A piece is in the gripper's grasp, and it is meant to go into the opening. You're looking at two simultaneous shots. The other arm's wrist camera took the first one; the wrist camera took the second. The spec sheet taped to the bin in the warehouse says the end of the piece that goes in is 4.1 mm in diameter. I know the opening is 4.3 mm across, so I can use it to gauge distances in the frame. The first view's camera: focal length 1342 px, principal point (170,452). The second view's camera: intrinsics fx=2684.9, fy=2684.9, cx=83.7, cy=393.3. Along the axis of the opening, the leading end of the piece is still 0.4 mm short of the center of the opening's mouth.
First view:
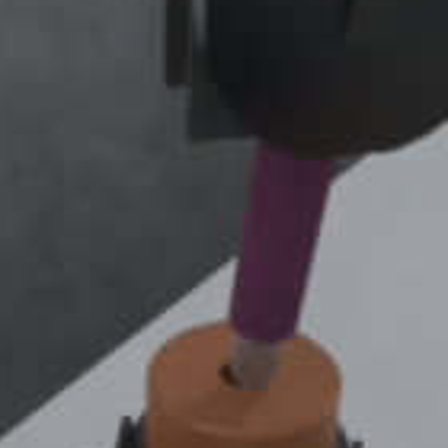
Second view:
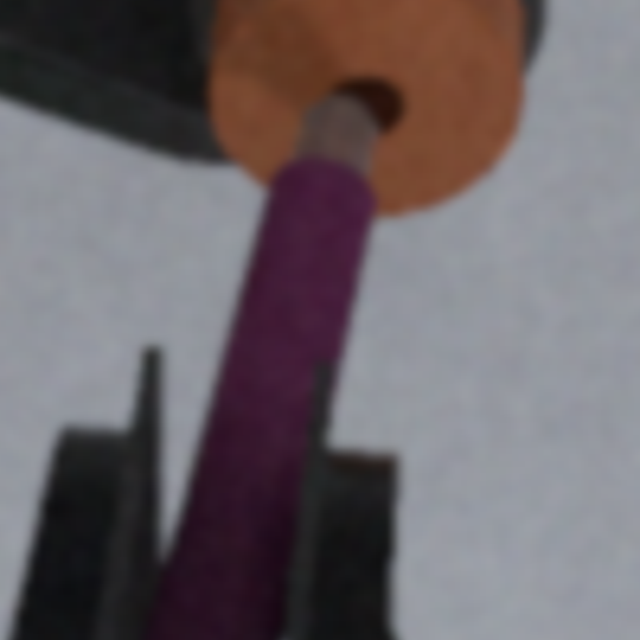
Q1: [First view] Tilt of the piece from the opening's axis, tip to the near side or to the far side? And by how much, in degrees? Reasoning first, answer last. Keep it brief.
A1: Tip at (251,376)
20 mm back along its center line: (291,179)
If it were straight, that would be at (266,160)
The difference has a component of 15.1 px to the near side
At about 6.49 px/mm, that's 15.1 / 6.49 = 2.3 mm
Its tail end leans asin(2.3 / 20) = 7° that way, so its tip points to the far side
Answer: Far side, 7 deg
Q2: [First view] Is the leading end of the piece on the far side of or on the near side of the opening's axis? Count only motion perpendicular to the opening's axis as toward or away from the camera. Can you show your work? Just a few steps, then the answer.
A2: The first view: tip at (251,376), opening at (244,372)
The second view: tip at (342,114), opening at (365,107)
Let g be the gap along the axis, d the offset away from the first view's camera, and s the offset to the right in the first view
s ≈ 0.6 mm
In the first view it looks -0.3 mm out along the axis: 0.81 g + 0.59 d = -0.3
In the second view it looks -1.2 mm across the axis (right is positive): 0.95 d - 0.32 s = -1.2
Solving: g = 0.4 mm, d = -1.1 mm
Answer: Near side
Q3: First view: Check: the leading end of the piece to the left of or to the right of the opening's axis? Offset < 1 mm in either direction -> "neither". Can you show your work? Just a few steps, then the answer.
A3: Tip at (251,376), opening at (244,372)
Gap along the axis ≈ 0.4 mm
Pushed straight in, it lands at (251,380)
Its miss has a component of 7.3 px right
Scale that way ≈ 11.9 px/mm
Offset = 7.3 / 11.9 = 0.6 mm
Answer: neither
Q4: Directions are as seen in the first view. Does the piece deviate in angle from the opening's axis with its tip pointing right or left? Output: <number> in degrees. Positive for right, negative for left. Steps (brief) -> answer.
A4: Tip at (251,376)
20 mm back along its center line: (291,179)
If it were straight, that would be at (266,160)
The difference has a component of 25.8 px right
At about 13.64 px/mm, that's 25.8 / 13.64 = 1.9 mm
Its tail end leans asin(1.9 / 20) = 5° that way, so its tip points left
Answer: -5
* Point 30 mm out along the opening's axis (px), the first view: (266,27)
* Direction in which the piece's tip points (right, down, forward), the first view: [-0.10, 0.68, 0.73]
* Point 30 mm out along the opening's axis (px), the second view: (355,527)
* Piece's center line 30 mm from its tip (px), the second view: (235,550)
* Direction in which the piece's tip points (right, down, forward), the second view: [0.23, -0.73, 0.64]
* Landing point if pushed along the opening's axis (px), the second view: (342,110)
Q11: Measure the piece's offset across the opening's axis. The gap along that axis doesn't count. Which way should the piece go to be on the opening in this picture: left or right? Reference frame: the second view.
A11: right
